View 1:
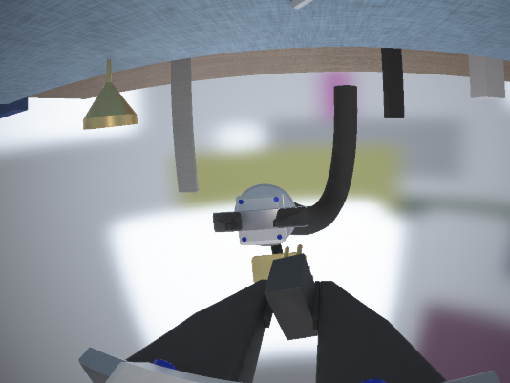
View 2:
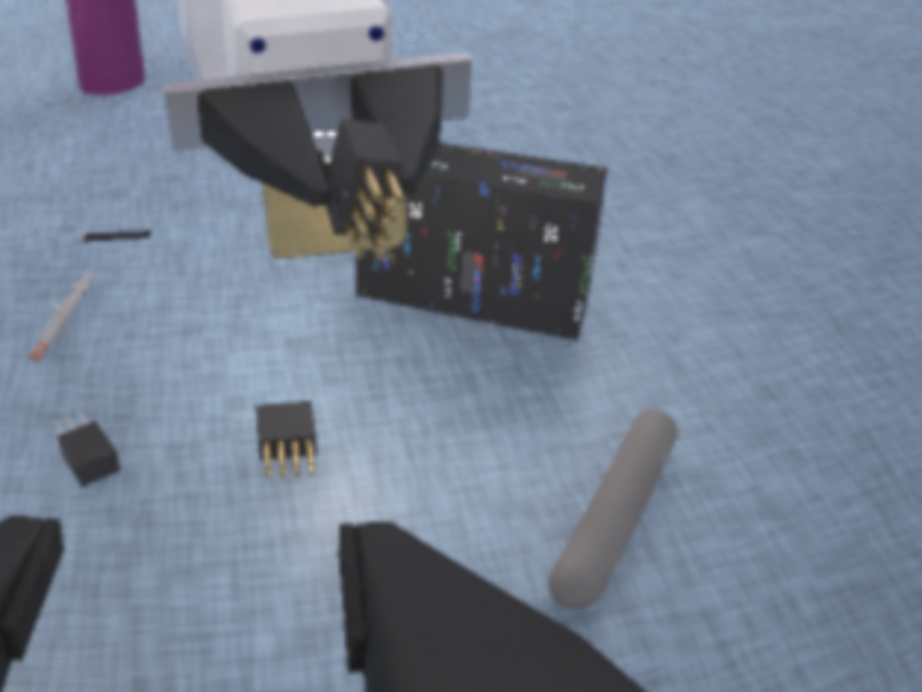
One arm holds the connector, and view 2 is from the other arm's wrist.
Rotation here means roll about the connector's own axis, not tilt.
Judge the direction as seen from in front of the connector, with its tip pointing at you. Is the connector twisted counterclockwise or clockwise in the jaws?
Clockwise

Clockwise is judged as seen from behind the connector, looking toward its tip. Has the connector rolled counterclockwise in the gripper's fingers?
Yes

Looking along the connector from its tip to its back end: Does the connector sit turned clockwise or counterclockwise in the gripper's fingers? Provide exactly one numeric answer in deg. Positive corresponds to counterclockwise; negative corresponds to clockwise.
-15
